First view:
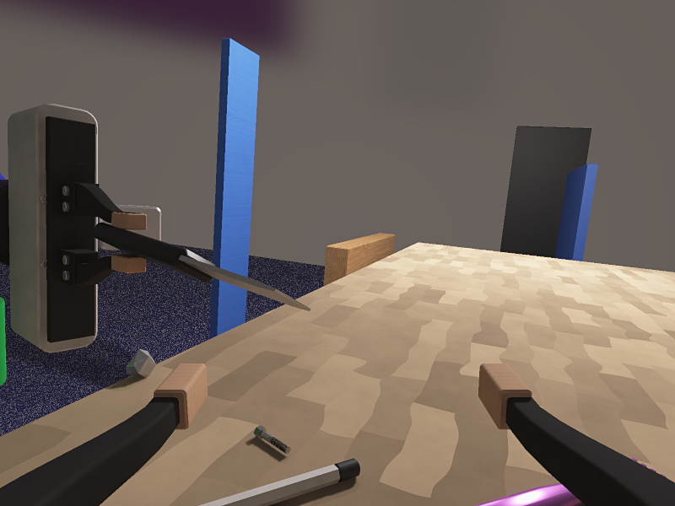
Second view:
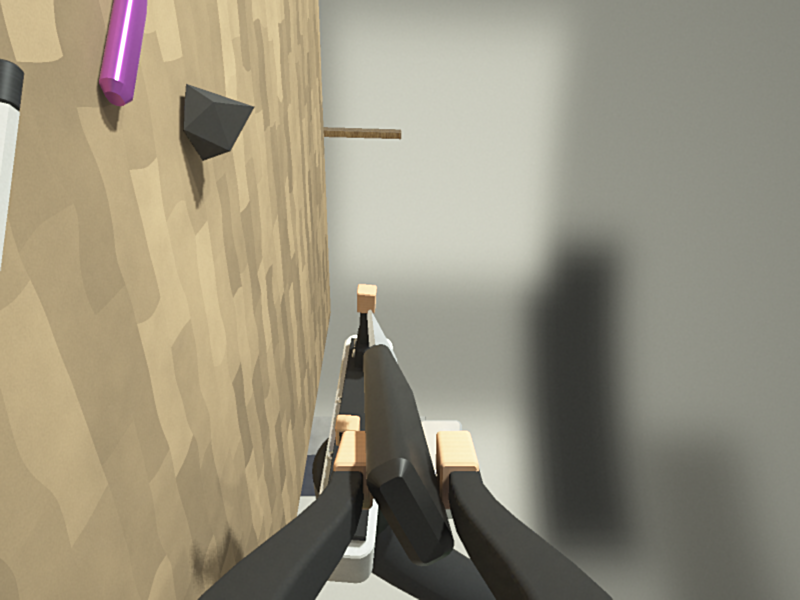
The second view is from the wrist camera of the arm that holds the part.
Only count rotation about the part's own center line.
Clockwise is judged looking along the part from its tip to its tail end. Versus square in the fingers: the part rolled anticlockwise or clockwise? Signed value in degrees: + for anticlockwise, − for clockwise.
-27
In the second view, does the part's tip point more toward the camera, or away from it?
Away
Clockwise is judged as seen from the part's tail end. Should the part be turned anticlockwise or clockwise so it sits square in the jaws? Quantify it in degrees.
Clockwise, 27°
